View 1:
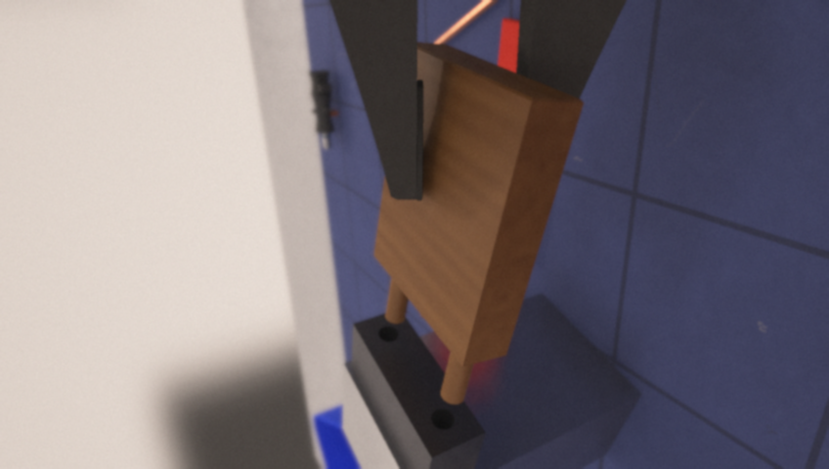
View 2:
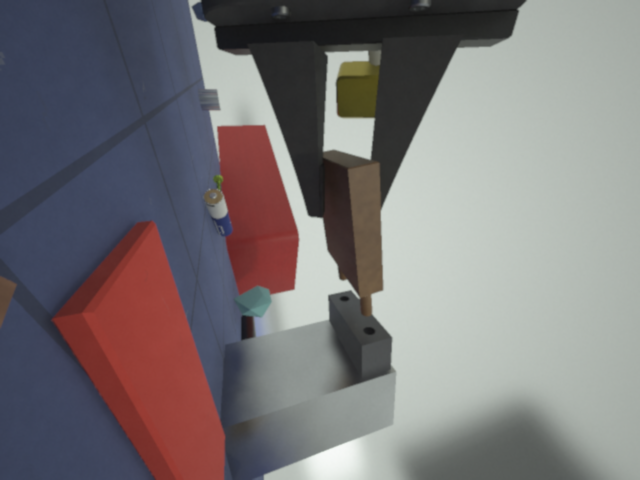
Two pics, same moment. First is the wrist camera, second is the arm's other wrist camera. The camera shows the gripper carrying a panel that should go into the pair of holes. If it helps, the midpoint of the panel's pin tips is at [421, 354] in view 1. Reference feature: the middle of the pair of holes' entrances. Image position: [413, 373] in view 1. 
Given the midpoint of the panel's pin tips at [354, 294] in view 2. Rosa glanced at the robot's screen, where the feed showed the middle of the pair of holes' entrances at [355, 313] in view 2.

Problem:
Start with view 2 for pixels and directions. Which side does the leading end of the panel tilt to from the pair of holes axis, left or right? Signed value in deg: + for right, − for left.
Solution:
4
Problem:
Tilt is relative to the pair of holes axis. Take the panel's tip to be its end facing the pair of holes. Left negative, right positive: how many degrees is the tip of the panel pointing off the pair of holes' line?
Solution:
4°
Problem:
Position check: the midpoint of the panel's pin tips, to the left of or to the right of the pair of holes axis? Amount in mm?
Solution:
left, 1 mm
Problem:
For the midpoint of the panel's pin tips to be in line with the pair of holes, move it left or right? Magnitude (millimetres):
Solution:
right, 1 mm
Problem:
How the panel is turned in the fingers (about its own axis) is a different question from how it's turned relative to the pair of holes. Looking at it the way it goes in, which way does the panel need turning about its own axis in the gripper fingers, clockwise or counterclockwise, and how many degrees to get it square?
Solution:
27° clockwise
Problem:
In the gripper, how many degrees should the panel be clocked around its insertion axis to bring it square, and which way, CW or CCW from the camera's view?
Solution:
27° CW
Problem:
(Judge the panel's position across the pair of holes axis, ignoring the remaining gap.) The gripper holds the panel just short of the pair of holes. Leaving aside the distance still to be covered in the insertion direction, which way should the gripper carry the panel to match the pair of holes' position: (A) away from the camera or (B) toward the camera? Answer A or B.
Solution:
B
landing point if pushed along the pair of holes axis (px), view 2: [354, 310]
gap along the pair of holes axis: 10 mm
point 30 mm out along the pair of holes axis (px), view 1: [426, 287]
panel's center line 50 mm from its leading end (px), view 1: [462, 157]
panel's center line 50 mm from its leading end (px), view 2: [344, 200]
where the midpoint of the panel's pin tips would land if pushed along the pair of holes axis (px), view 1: [417, 380]
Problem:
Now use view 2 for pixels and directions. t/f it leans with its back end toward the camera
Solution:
true
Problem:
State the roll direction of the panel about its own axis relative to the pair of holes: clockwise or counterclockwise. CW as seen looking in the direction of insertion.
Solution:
clockwise
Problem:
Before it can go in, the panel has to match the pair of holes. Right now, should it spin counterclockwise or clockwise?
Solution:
counterclockwise
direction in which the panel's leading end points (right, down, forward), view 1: [-0.15, 0.87, 0.47]
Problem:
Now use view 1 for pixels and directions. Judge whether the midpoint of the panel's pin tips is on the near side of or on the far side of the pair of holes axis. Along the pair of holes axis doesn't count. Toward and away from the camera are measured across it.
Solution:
near side
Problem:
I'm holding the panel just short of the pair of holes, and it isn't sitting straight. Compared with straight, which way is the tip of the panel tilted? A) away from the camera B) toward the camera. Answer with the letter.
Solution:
B
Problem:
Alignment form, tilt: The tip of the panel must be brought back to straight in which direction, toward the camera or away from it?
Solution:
The tip must be brought back 10° away from the camera.
